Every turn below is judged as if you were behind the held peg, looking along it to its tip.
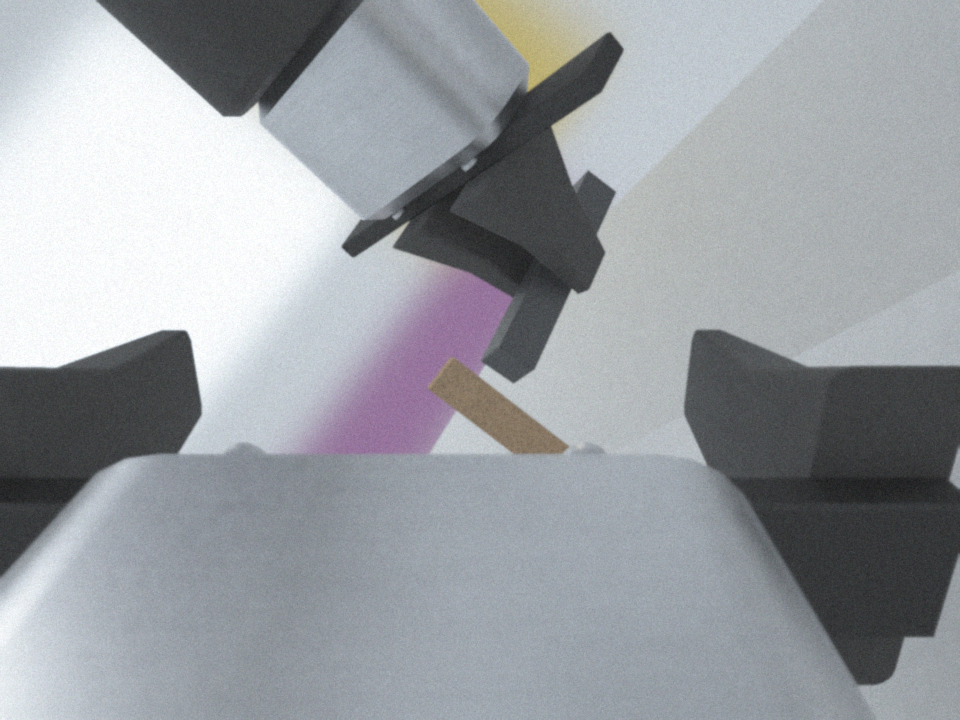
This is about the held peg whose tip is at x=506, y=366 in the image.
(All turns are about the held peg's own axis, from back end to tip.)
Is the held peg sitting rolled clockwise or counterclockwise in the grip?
Clockwise

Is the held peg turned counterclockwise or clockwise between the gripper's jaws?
Clockwise
